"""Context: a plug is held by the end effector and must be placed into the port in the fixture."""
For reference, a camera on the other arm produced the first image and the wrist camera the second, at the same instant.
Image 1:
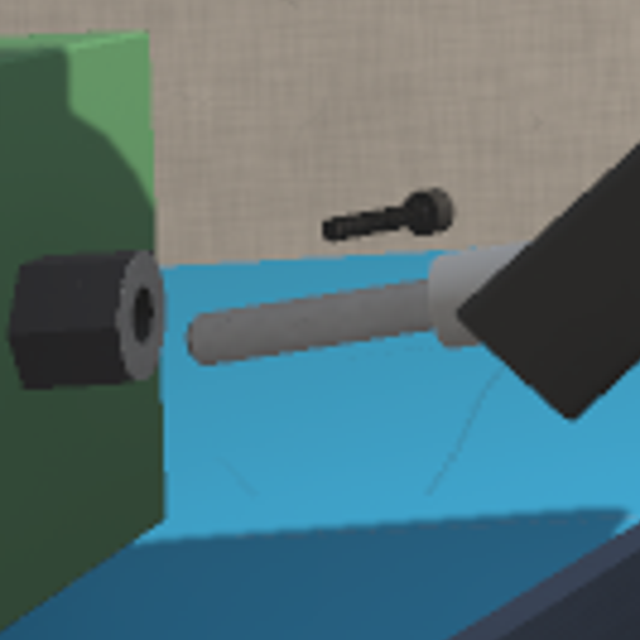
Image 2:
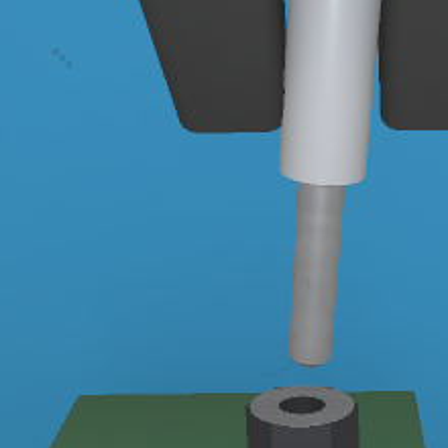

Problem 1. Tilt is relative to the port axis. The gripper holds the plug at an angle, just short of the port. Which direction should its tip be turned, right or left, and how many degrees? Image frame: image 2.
Right, 5 degrees
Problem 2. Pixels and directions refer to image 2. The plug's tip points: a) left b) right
a
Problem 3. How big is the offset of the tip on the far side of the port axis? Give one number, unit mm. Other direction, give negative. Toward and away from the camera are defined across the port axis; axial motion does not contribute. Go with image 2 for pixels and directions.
2.1
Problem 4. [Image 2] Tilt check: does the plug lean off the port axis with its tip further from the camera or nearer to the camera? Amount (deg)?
further, 6 degrees
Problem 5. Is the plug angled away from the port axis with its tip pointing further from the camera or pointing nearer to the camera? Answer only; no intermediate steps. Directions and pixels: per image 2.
further
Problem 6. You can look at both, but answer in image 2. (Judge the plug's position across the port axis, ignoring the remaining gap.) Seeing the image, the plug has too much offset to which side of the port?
The right
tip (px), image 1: [194, 341]
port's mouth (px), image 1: [142, 315]
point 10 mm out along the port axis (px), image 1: [288, 306]
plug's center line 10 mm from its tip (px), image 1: [334, 319]
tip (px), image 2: [309, 360]
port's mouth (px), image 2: [302, 405]
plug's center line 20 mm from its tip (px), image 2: [324, 148]
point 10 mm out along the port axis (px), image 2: [299, 302]
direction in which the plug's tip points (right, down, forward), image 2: [-0.08, 0.84, 0.54]
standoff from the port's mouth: 3.7 mm
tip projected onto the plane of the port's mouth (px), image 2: [310, 396]
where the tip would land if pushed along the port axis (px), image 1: [140, 344]
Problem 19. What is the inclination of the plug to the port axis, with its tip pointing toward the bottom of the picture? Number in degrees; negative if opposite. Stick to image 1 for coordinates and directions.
6
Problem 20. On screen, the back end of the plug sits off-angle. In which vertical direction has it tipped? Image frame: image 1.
Up
